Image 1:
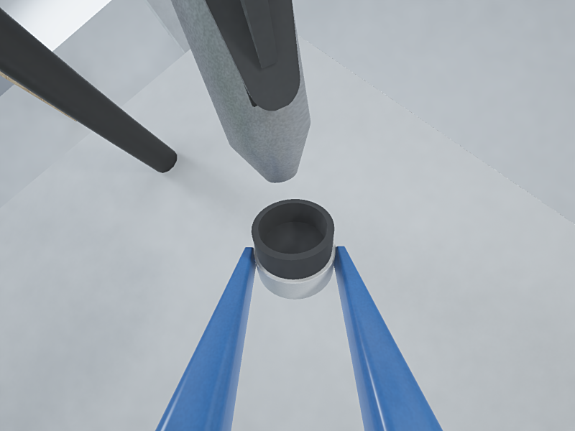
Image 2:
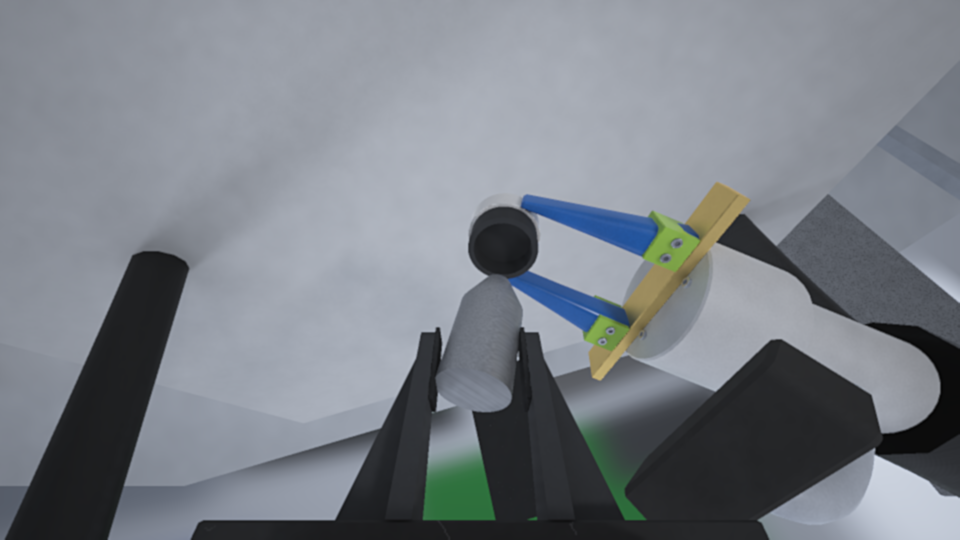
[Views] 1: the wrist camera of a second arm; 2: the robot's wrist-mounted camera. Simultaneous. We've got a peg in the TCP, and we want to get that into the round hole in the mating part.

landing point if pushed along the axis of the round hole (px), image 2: [500, 254]
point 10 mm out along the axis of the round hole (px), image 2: [501, 261]
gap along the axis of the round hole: 24.3 mm
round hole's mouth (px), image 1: [292, 225]
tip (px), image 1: [281, 173]
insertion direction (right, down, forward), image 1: [0.07, 0.72, 0.69]
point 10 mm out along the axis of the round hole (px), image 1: [291, 206]
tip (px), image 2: [497, 284]
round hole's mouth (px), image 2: [502, 250]
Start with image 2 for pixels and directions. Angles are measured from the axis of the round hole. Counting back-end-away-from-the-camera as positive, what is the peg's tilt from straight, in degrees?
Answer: 8 degrees
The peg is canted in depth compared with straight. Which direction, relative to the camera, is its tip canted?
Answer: Toward the camera
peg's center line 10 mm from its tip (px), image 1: [273, 144]
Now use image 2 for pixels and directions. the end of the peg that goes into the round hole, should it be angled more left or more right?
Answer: left
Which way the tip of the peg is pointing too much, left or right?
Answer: It points too much to the right.
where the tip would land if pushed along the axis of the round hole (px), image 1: [286, 225]
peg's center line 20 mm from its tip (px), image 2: [488, 321]
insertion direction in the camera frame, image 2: [0.10, -0.54, 0.83]
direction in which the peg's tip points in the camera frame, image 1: [0.22, 0.74, 0.64]
